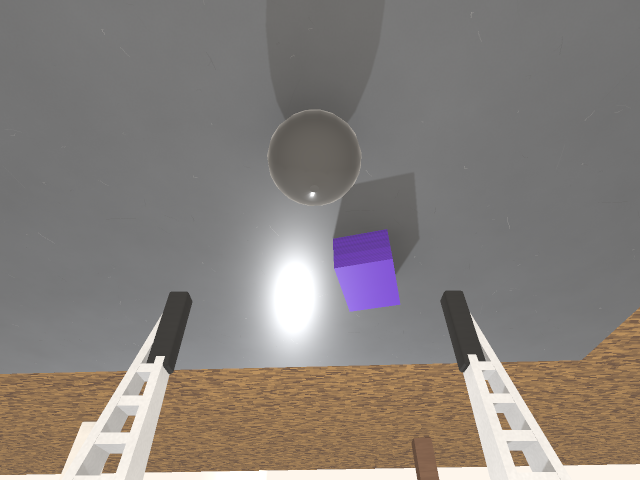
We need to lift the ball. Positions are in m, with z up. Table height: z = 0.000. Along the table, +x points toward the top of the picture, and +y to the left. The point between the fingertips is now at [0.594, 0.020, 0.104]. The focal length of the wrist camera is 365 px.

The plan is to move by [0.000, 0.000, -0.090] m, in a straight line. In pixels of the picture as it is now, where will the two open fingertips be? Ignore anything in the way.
[230, 153] and [401, 153]

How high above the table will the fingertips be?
0.014 m

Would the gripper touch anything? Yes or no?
No

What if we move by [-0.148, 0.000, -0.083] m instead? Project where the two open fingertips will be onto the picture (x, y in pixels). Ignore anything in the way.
[262, 314] and [373, 314]

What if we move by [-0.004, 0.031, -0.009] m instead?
[117, 283] and [351, 282]
